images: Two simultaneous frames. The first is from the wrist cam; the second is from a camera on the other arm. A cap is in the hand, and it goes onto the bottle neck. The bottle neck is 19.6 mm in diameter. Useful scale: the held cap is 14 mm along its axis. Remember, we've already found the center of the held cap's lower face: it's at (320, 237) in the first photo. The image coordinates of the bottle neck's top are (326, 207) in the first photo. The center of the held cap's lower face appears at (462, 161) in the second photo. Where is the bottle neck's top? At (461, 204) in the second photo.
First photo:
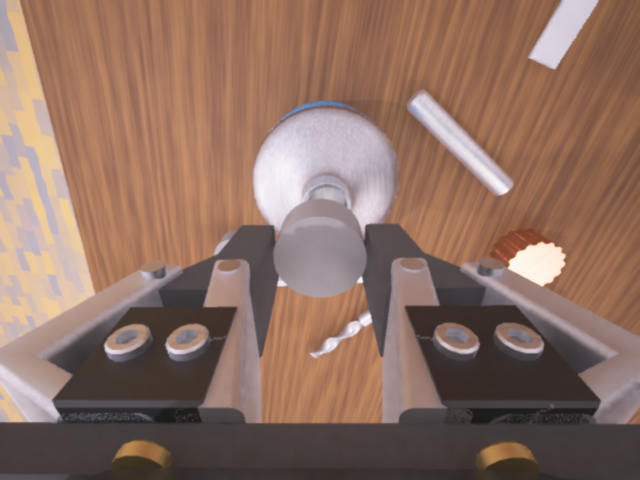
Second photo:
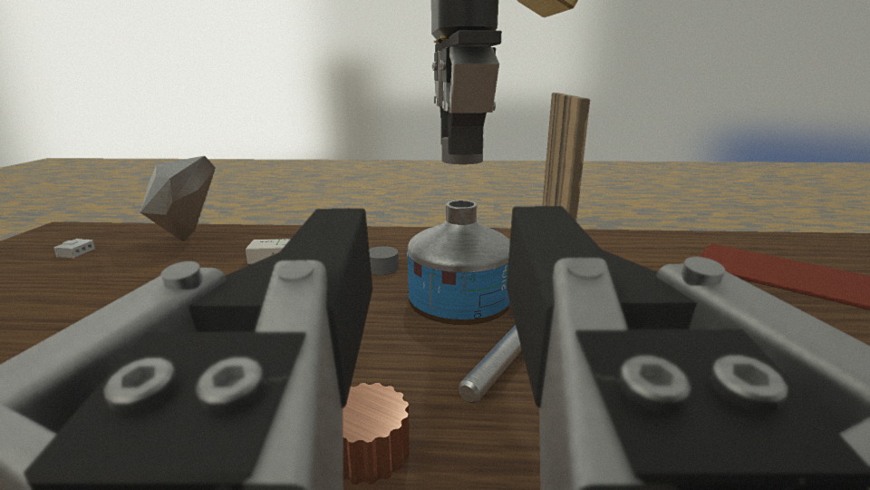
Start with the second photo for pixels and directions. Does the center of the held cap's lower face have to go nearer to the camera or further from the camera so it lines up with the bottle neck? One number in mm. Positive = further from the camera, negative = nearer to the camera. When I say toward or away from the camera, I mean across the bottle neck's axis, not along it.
-2.6
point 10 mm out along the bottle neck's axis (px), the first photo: (327, 217)
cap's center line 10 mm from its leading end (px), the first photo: (320, 252)
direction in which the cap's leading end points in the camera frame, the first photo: [0.04, -0.47, 0.88]
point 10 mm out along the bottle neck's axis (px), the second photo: (461, 188)
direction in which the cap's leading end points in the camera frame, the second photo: [0.01, 0.95, 0.31]
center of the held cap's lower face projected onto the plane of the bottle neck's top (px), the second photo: (461, 202)
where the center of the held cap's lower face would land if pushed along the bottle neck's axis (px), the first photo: (320, 206)
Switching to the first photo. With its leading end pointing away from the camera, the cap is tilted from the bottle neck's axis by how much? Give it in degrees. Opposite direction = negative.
0.2
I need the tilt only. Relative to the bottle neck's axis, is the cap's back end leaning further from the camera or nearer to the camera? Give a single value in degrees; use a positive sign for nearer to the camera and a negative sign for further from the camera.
0.2
